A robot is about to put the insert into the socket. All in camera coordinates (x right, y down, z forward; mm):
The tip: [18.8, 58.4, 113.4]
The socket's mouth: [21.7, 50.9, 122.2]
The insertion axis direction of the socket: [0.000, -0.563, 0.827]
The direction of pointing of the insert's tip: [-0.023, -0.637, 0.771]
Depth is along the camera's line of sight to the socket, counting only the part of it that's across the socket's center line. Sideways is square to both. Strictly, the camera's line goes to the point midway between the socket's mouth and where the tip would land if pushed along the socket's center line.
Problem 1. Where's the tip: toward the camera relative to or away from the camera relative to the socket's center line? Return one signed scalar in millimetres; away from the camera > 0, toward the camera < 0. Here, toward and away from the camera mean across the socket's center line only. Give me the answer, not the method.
1
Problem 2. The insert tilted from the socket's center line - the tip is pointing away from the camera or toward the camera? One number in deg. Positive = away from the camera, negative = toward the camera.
-5.5
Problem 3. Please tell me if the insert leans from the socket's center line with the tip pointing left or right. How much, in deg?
left, 0.4°
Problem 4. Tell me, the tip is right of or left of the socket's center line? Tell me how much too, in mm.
left, 3 mm
